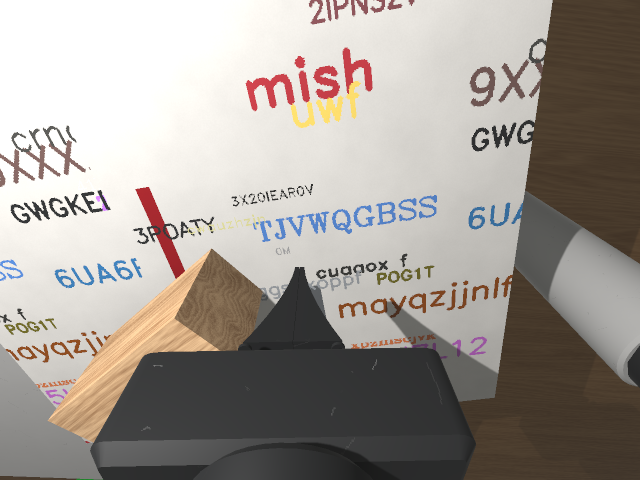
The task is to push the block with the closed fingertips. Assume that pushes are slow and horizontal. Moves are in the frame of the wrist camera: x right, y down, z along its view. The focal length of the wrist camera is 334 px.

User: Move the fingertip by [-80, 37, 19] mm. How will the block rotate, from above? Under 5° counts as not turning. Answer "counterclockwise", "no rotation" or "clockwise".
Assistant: counterclockwise

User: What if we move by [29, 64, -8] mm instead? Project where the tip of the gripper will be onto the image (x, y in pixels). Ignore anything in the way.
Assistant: [353, 395]

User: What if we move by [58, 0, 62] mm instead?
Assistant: [383, 265]

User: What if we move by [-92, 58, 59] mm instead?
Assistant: [179, 344]

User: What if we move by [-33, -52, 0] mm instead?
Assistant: [240, 180]

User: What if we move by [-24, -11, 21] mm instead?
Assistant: [263, 252]

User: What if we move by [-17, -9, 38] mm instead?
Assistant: [278, 254]

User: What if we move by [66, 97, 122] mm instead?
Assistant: [378, 364]
